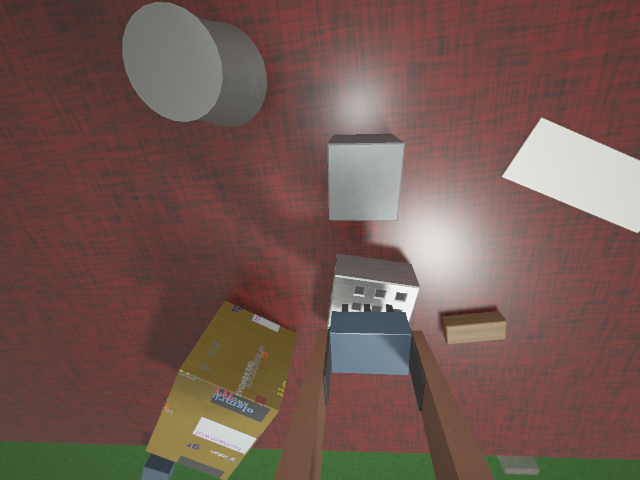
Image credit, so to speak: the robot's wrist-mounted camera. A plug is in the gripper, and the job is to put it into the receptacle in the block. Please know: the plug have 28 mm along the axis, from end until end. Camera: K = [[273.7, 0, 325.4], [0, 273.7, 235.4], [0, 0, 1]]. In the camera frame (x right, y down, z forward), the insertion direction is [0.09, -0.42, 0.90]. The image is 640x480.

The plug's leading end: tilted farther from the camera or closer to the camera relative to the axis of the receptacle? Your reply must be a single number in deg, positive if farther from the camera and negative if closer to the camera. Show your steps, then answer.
If it were straight, the plug would be seen about 41° from end-on
It's seen about 39° from end-on
Its rear end leans 41 - 39 = 2° closer to the camera, so its leading end points farther from the camera
Final answer: +2
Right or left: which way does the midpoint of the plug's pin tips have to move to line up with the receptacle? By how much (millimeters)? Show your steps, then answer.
Leading end at (366, 315), receptacle at (378, 302)
Gap along the axis ≈ 9.3 mm
Pushed straight in, it lands at (366, 304)
Its miss has a component of 12.3 px left
Scale that way ≈ 1.7 px/mm
Offset = 12.3 / 1.7 = 7.2 mm
Final answer: Right, 7.2 mm
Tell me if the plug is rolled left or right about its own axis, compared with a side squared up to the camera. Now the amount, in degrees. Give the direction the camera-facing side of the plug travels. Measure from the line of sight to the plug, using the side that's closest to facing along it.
Right, 4°
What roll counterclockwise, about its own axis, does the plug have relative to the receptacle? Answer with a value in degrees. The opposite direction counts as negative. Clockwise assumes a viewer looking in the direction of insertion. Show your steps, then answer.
Across its leading end, its midline runs from (342, 315) to (391, 315)
Matched to the receptacle, that would run from (342, 311) to (391, 319)
So it's rolled about 10° counterclockwise
Final answer: +10
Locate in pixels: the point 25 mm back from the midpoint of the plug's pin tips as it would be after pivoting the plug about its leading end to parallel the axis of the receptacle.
(369, 350)
